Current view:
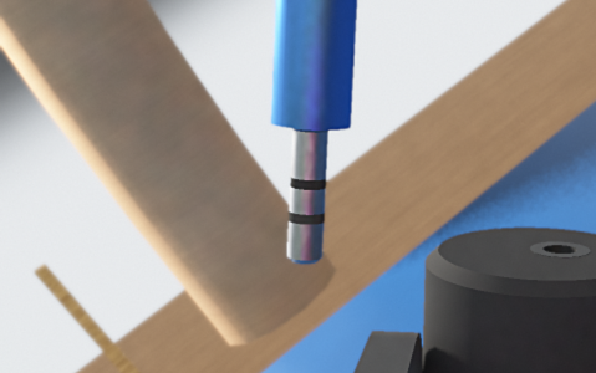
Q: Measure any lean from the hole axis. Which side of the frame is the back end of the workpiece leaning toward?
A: Right
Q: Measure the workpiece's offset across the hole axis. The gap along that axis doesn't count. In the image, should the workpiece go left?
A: No
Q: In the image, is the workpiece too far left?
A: Yes
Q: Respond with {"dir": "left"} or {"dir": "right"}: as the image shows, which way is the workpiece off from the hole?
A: {"dir": "left"}
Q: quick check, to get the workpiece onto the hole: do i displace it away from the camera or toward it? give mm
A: away from the camera, 12.1 mm
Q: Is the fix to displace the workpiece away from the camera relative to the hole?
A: Yes
